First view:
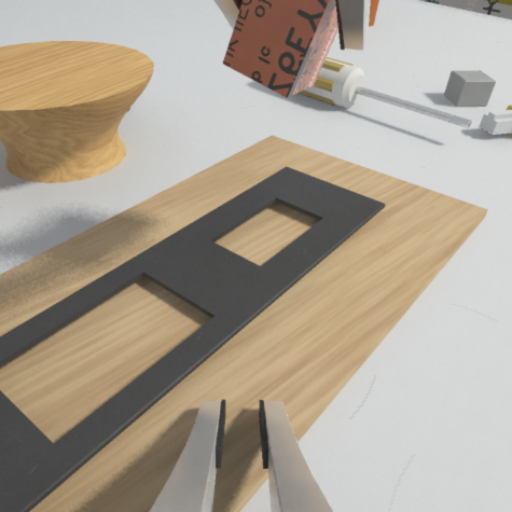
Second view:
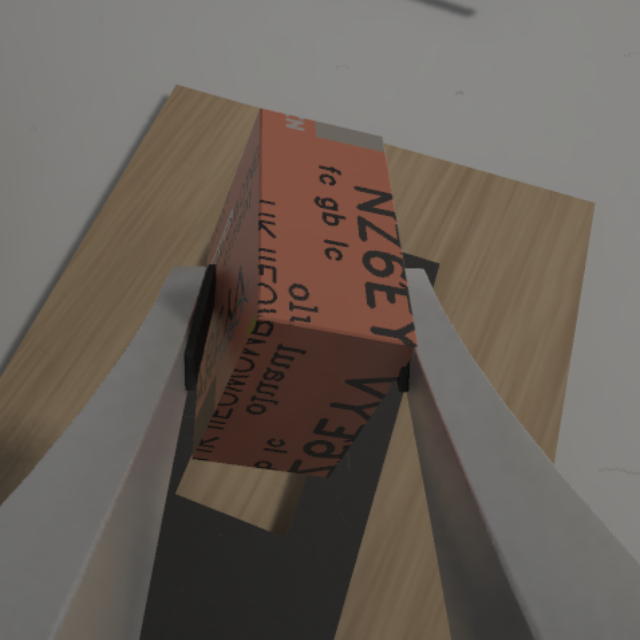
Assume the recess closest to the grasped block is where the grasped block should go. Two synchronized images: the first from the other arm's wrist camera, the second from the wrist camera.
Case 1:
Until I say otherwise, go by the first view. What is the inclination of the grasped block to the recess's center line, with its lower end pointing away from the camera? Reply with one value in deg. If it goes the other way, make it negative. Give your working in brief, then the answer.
If it were straight, the grasped block would be seen about 74° from end-on
It's seen about 81° from end-on
Its tail end leans 81 - 74 = 7° away from the camera, so its lower end points toward the camera
Final answer: -7
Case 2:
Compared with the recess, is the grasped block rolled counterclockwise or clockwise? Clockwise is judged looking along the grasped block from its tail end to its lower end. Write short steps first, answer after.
Across its lower end, its midline runs from (243, 61) to (301, 91)
Matched to the recess, that would run from (248, 61) to (297, 91)
So it's rolled about 19° counterclockwise
Final answer: Counterclockwise
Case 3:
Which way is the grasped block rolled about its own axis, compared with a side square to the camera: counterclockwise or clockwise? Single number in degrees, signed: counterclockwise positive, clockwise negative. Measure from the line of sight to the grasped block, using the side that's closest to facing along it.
-12
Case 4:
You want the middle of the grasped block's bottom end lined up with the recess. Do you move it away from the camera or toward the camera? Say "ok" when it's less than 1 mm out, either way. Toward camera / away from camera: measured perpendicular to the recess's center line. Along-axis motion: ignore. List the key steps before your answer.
The first view: lower end at (272, 76), recess at (269, 228)
The second view: lower end at (261, 352), recess at (267, 414)
Let g be the gap along the axis, d the offset away from the first view's camera, and s the offset to the right in the first view
s ≈ -1.7 mm
In the first view it looks 38.9 mm out along the axis: 0.84 g + 0.55 d = 38.9
In the second view it looks 8.1 mm out along the axis: 0.32 g + 0.93 d + 0.17 s = 8.1
Solving: g = 52.2 mm, d = -8.9 mm
Final answer: Away
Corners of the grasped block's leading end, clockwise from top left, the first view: (222, 64), (261, 59), (312, 86), (287, 98)
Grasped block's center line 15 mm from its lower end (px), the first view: (298, 11)
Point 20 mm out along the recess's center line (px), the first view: (272, 176)
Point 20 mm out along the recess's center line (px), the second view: (264, 375)
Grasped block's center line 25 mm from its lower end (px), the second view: (321, 231)
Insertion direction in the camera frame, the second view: [0.00, 0.62, 0.78]
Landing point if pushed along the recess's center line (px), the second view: (270, 465)
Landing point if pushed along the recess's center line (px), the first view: (263, 243)
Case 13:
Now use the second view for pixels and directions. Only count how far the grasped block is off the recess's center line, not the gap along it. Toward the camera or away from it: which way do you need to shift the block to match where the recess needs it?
Away
